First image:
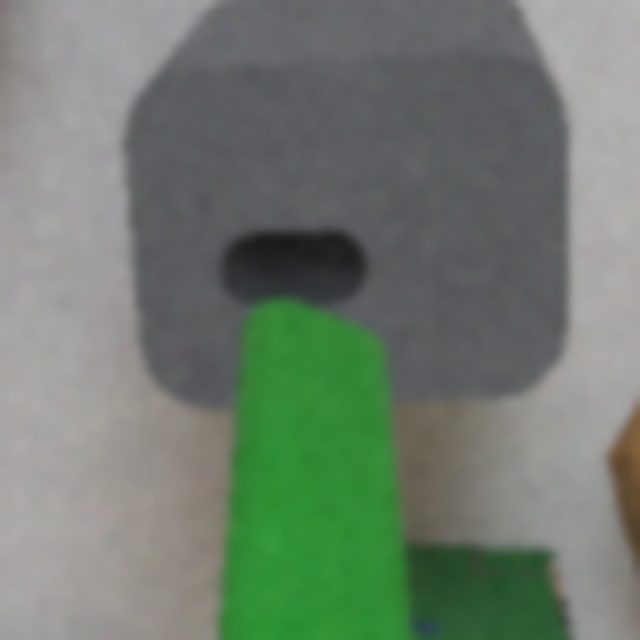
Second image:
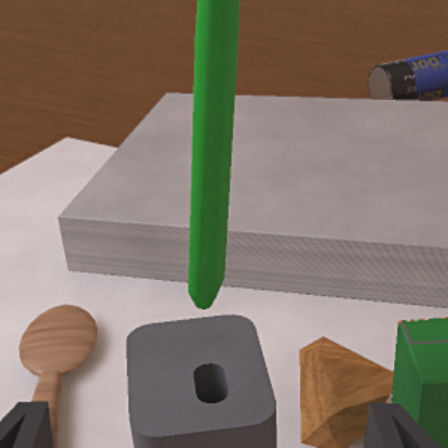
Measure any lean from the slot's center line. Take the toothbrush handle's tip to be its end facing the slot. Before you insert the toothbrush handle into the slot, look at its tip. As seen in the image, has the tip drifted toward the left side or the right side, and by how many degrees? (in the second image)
The left side, 6 degrees

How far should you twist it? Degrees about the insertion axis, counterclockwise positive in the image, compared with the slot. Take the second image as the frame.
+23

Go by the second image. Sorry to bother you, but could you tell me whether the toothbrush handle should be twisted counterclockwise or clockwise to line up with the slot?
Counterclockwise

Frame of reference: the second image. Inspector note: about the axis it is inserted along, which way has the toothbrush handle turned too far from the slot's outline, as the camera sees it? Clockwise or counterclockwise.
clockwise

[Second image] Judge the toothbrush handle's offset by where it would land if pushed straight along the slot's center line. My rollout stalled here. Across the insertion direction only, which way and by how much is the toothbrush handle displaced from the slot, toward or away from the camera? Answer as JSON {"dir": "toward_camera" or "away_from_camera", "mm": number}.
{"dir": "away_from_camera", "mm": 2.7}

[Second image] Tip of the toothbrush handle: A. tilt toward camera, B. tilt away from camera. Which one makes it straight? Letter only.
B

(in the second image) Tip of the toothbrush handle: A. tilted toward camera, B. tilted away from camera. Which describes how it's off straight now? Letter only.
A

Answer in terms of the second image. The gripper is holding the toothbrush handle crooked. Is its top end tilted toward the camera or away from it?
away
